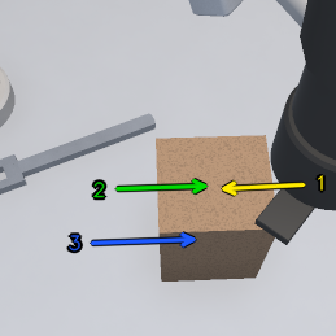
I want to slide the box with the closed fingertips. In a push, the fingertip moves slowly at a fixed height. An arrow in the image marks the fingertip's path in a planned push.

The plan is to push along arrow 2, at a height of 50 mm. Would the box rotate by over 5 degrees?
Yes.
